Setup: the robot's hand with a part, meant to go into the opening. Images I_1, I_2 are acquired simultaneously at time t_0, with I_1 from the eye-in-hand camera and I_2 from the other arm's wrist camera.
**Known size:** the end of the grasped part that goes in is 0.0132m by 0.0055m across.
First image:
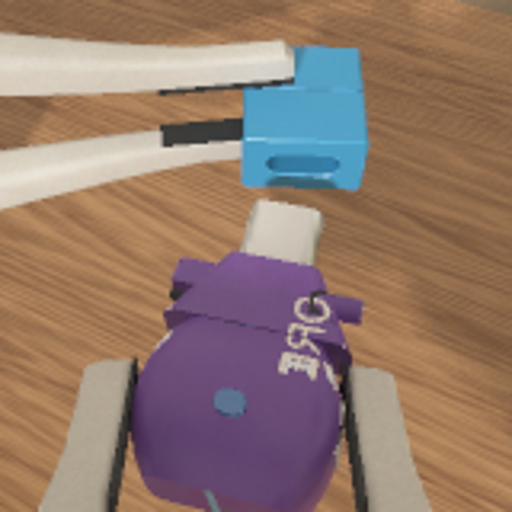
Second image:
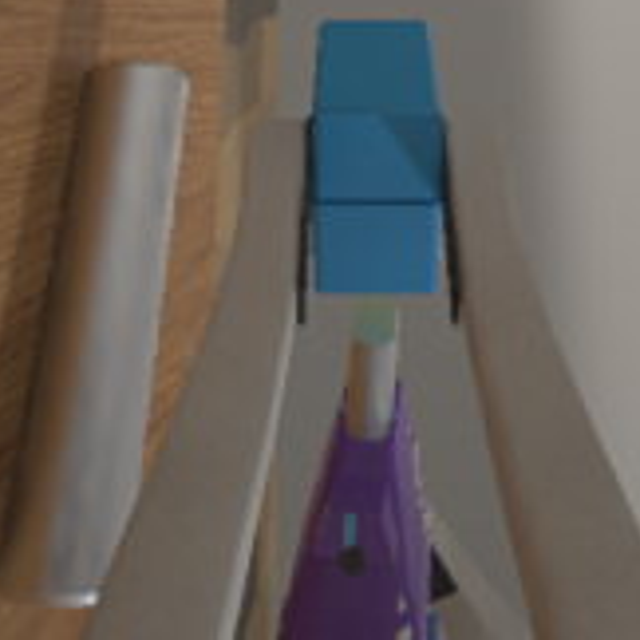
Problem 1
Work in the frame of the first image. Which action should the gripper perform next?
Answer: Tilt the part's back end 13° right and 3° closer to the camera, pivoting on its tip. Twist it 6° clockwise, as seen from its back end. Move the part 2.9 mm right. Then guide it straight in.

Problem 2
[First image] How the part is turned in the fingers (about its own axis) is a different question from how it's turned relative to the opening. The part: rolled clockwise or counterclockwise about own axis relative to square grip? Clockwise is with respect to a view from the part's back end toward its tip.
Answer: counterclockwise
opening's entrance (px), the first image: (303, 166)
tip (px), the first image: (288, 211)
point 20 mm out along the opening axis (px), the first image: (306, 264)
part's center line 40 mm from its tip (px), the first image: (230, 449)
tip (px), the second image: (375, 318)
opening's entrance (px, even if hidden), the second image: (375, 232)
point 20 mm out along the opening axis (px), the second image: (374, 371)
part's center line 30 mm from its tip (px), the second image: (360, 567)
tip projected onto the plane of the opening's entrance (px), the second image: (376, 248)
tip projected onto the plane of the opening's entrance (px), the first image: (287, 165)
